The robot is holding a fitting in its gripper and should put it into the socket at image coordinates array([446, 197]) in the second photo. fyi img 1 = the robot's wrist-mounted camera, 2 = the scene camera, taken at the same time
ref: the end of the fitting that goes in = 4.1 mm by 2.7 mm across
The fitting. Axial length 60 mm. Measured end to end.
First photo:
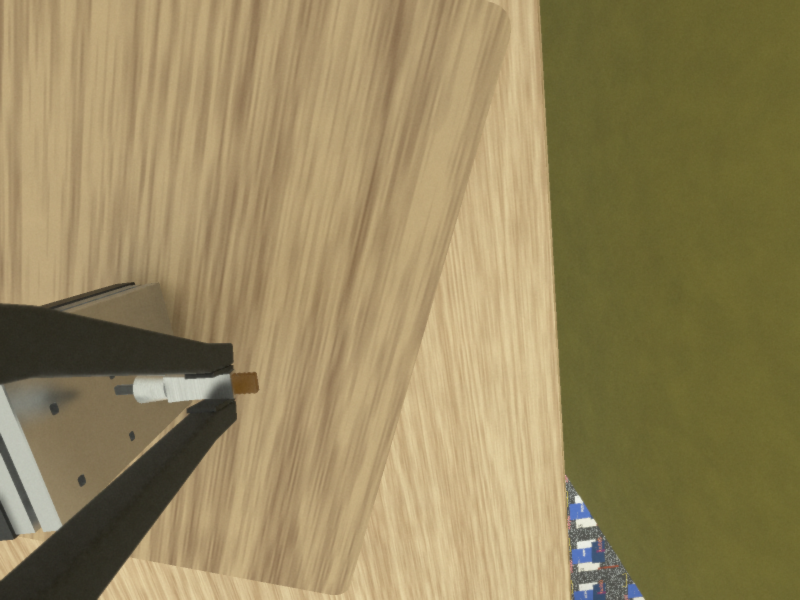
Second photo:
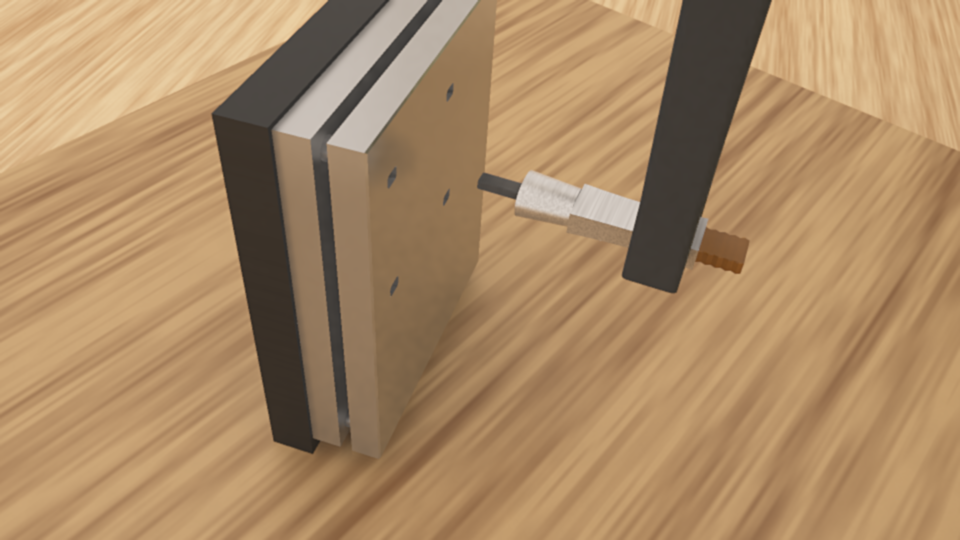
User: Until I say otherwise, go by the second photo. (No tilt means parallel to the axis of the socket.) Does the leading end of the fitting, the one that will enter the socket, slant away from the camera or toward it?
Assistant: away
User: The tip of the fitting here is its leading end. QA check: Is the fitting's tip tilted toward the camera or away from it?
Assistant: The tip is tilted 2° away from the camera.
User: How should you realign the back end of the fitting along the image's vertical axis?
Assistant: Tilt it up
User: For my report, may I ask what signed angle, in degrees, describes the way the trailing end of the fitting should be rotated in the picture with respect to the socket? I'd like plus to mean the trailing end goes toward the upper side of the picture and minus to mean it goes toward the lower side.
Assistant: +2°
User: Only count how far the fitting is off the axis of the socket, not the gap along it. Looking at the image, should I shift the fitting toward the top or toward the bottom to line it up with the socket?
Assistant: Shift it toward the bottom of the image.
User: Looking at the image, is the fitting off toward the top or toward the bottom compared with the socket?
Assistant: It's off toward the top of the image.
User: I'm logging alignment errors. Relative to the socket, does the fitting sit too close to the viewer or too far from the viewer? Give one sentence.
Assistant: It sits too close to the viewer.
